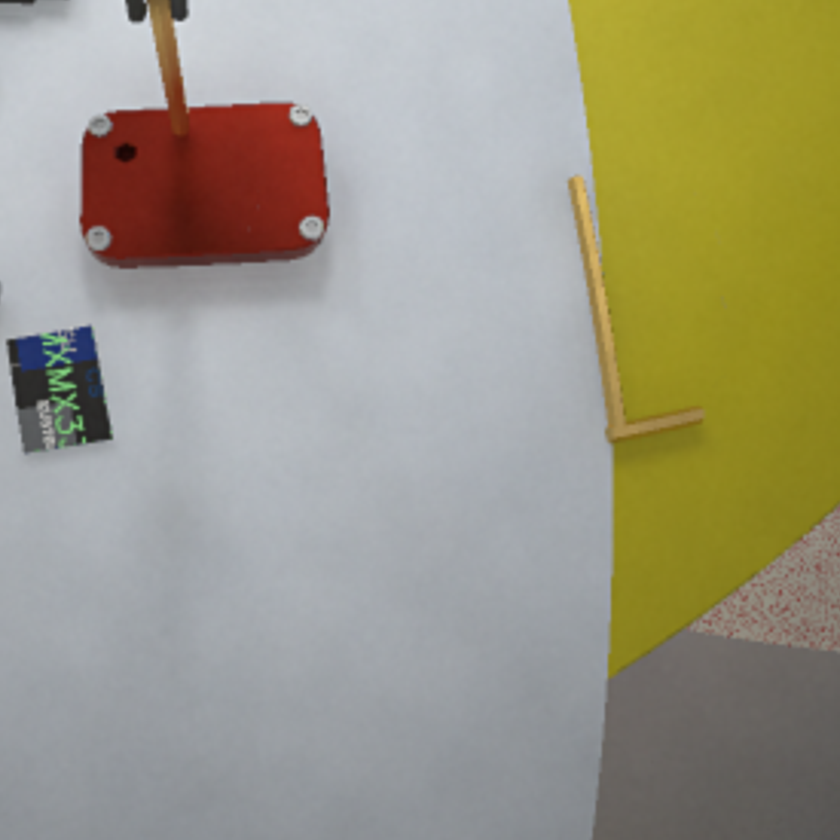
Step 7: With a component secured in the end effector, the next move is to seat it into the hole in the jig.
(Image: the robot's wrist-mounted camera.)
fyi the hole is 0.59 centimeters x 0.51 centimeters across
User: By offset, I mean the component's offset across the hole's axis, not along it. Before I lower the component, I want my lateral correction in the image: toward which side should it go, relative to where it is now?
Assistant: The left.
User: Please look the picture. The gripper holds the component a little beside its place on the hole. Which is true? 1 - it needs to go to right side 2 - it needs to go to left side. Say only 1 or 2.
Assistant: 2
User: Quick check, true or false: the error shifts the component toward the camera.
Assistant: False
